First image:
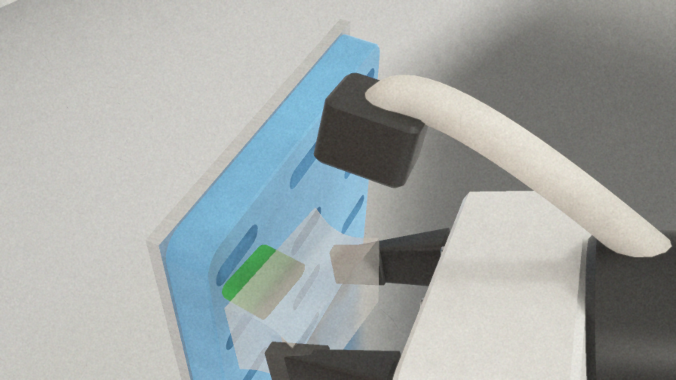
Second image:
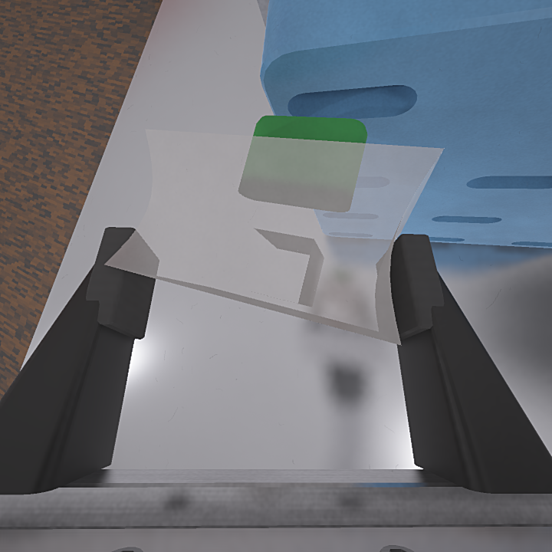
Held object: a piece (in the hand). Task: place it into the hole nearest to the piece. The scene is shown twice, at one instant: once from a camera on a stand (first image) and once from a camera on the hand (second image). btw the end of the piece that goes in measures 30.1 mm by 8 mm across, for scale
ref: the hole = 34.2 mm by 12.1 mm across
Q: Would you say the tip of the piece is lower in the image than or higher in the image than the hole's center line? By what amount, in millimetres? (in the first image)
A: 4.7 mm lower
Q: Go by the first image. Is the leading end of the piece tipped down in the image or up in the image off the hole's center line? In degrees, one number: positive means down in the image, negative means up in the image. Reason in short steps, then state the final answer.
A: Leading end at [243, 269]
30 mm back along its center line: [302, 301]
If it were straight, that would be at [307, 297]
The difference has a component of 6.0 px down in the image
At about 2.52 px/mm, that's 6.0 / 2.52 = 2.4 mm
Its rear end leans asin(2.4 / 30) = 5° that way, so its leading end points up in the image
Final answer: -5
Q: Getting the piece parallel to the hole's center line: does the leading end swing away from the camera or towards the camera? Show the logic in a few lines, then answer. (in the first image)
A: If it were straight, the piece would be seen about 69° from end-on
It's seen about 63° from end-on
Its rear end leans 69 - 63 = 6° towards the camera, so its leading end points away from the camera
Final answer: towards
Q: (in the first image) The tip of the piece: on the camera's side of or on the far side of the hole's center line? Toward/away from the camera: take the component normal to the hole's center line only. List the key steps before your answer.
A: The first image: leading end at [243, 269], hole at [237, 254]
The second image: leading end at [310, 126], hole at [348, 105]
Let g be the gap along the axis, d the offset away from the first image's camera, and s the offset downward in the first image
s ≈ 4.7 mm
In the first image it looks 4.9 mm out along the axis: 0.93 g + 0.37 d = 4.9
In the second image it looks -9.3 mm across the axis (right is positive): 0.59 d - 0.8 s = -9.3
Solving: g = 9.0 mm, d = -9.4 mm
Final answer: camera's side
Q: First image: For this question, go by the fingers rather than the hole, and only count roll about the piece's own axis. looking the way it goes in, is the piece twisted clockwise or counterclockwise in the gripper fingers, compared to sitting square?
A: counterclockwise
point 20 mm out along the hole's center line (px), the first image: [278, 271]
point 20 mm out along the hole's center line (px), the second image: [341, 176]
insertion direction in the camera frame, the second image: [0.11, -0.99, 0.06]
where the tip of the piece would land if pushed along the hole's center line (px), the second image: [313, 94]
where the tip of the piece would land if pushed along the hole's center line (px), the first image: [225, 261]
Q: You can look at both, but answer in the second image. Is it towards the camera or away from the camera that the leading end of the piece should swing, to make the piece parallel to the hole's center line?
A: towards
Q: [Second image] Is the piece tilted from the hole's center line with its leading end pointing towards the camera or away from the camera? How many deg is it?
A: 2 degrees away
